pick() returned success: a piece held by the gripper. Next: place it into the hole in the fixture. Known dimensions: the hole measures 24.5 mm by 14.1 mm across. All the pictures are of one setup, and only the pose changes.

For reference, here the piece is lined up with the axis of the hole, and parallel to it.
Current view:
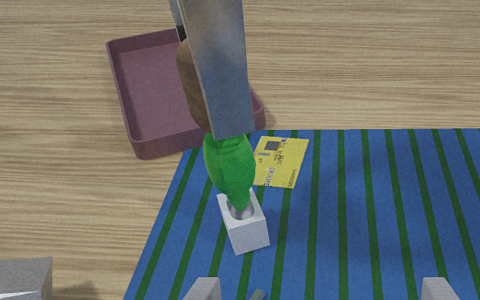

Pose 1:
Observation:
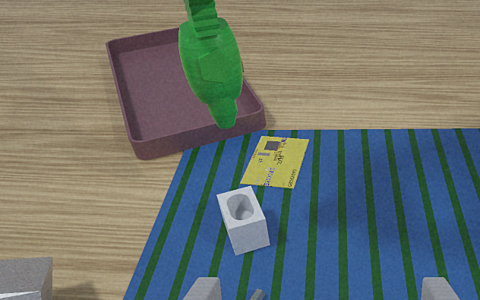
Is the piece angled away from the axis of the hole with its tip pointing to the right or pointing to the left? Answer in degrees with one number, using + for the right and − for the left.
0
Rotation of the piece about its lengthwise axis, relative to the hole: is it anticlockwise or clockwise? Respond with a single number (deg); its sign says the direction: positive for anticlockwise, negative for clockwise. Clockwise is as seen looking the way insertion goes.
-1
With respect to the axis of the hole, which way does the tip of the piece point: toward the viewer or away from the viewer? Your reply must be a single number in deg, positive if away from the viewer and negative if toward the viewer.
-2

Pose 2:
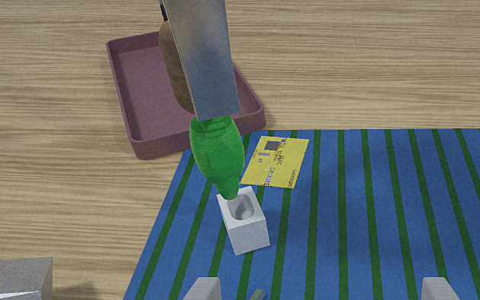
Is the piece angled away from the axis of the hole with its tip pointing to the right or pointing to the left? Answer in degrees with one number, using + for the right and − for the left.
0
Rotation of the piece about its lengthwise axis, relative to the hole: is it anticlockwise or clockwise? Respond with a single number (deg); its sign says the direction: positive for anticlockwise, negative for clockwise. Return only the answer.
0
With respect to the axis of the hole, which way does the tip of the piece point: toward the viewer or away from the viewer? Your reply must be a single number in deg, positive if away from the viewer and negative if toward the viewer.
-1
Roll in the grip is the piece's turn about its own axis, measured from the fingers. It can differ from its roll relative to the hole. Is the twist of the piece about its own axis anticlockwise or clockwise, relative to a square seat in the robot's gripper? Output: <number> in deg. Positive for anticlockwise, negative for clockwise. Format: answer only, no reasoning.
0
